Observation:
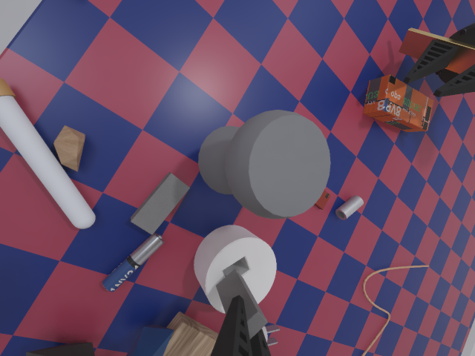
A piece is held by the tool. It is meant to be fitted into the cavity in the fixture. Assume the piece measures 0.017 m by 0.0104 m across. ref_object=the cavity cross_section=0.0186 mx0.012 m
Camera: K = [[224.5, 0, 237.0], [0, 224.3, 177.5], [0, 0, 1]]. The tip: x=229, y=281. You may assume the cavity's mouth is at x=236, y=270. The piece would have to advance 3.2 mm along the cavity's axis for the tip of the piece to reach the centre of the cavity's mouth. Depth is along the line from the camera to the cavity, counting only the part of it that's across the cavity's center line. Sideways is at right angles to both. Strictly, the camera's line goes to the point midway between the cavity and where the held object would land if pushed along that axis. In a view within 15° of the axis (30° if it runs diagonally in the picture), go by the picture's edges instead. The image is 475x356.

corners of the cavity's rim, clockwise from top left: x=222, y=271, x=244, y=257, x=250, y=270, x=228, y=284
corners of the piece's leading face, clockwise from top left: x=215, y=285, x=234, y=268, x=243, y=277, x=224, y=294
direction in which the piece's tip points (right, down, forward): [-0.31, -0.18, 0.94]
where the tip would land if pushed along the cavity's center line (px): x=227, y=279
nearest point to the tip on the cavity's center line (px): x=238, y=272

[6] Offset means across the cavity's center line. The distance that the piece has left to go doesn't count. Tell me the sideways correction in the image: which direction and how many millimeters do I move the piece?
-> Right, 8.4 mm

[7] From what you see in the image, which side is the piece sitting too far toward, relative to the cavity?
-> The left

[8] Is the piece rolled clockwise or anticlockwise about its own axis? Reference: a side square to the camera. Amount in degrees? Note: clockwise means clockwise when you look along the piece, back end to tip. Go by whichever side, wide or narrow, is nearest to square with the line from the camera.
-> 15° anticlockwise

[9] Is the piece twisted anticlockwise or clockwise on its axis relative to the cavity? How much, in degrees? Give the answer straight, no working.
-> 16° anticlockwise

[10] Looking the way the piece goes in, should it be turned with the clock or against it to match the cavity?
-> With it
